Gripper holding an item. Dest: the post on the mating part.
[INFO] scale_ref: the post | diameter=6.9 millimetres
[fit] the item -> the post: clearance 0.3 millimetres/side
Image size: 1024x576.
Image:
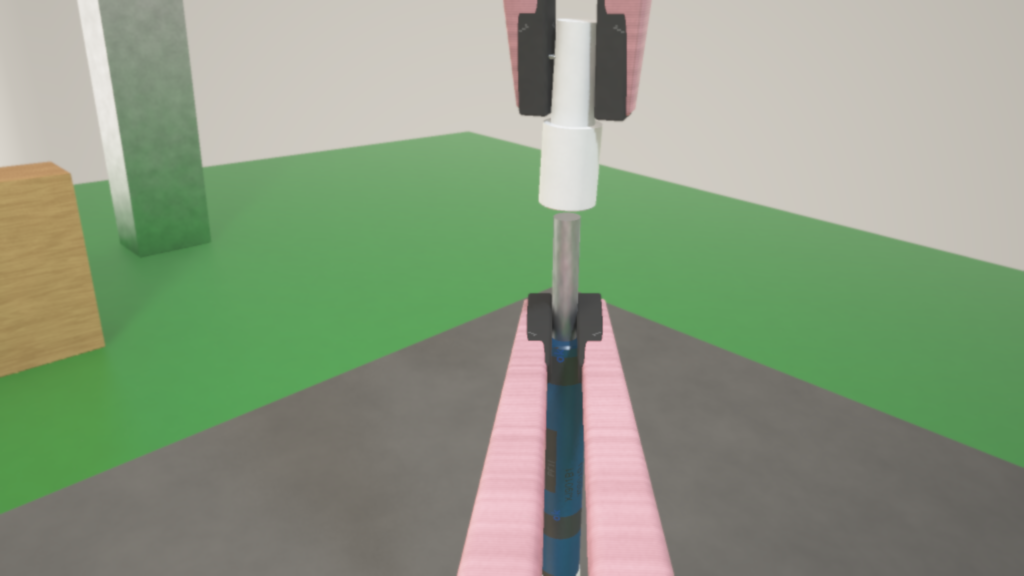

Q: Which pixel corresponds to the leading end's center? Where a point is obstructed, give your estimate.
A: (567, 202)

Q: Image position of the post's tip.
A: (567, 216)

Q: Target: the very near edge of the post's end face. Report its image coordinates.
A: (566, 220)

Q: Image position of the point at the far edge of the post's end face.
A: (567, 212)

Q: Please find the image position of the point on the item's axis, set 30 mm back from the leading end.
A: (577, 67)

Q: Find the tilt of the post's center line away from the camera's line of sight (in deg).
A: 72°

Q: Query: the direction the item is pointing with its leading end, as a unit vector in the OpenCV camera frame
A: [-0.04, 0.91, 0.42]

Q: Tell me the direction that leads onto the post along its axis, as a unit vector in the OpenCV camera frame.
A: [0.01, 0.91, 0.41]

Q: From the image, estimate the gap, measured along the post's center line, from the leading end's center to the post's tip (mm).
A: 7.8 mm

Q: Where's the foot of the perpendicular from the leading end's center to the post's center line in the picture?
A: (567, 186)

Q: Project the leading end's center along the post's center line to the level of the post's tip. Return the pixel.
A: (566, 234)

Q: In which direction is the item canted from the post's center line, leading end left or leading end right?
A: left

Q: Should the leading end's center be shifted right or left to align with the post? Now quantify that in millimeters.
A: right, 0.1 mm

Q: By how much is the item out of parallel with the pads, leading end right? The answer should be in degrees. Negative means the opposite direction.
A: -3

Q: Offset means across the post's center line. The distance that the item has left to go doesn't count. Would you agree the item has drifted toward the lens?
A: Yes

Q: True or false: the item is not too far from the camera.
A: True
